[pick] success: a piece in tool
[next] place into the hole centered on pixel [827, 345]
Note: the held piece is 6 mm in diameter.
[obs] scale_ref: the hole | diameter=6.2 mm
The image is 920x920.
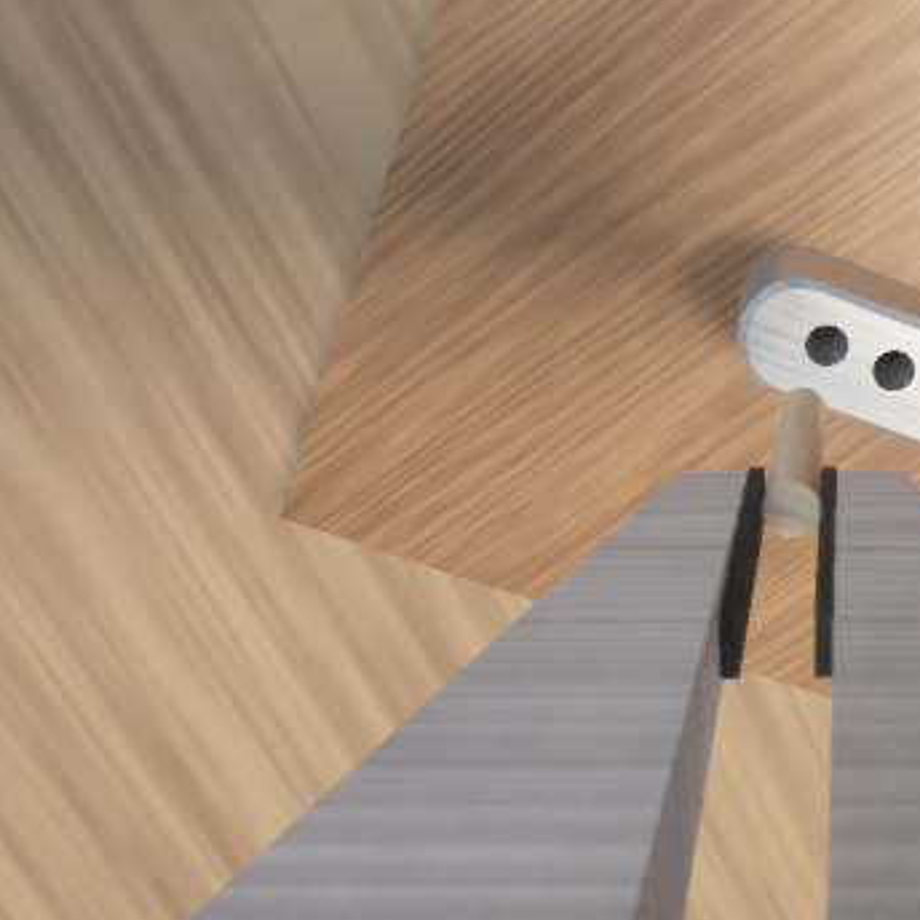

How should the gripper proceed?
Swing the piece's rear end 3° to the right and 4° away from the viewer, pivoting on its tip. Move the piece 0.0042 m to the right and 0.0013 m toward the viewer. Then slide it straight in.
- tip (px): [802, 410]
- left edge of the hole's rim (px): [805, 348]
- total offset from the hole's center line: 0.0044 m
